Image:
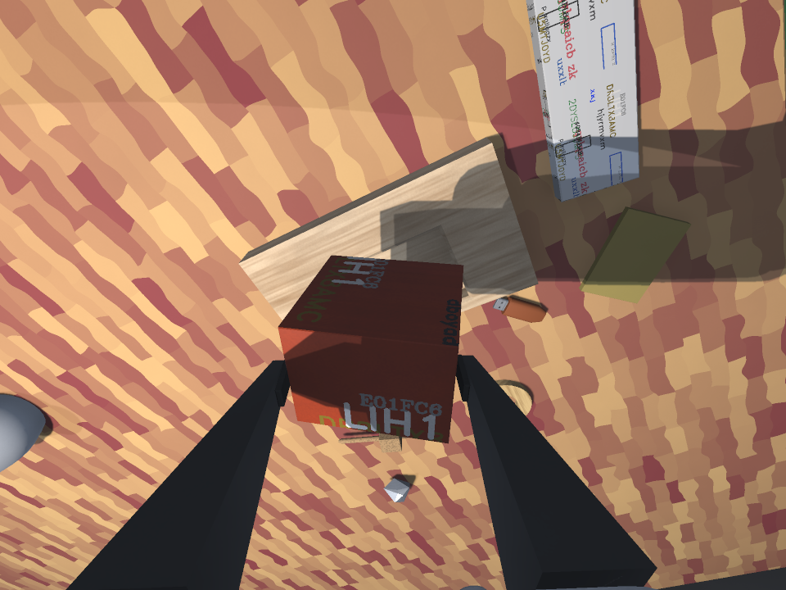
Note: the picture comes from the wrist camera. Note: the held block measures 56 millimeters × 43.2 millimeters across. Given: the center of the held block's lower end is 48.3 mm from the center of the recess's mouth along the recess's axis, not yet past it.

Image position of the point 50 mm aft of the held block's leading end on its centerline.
(369, 382)
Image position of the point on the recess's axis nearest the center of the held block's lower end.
(406, 335)
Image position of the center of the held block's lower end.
(395, 303)
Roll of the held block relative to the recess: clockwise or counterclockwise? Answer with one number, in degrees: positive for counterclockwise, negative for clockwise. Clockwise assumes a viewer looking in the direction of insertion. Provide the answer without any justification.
-25
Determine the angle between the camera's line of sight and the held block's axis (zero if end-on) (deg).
34 degrees
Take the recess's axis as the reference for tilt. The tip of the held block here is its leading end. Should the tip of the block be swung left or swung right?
It should be swung left.
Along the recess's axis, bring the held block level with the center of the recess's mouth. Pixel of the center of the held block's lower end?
(398, 255)
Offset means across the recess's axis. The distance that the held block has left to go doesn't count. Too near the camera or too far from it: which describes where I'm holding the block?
Too near the camera.
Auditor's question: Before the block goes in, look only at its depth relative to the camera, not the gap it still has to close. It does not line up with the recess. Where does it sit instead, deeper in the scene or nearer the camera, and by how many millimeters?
Nearer the camera, 18.3 mm
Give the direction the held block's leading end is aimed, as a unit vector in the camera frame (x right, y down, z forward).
[0.18, -0.52, 0.84]
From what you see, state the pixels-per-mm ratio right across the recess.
1.7
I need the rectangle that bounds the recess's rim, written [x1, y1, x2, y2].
[341, 229, 469, 331]
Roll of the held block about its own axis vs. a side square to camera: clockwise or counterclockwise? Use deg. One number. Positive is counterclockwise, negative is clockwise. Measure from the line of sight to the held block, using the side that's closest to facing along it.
15
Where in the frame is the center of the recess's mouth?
(406, 284)
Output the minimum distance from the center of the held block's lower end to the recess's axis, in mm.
19.1 mm
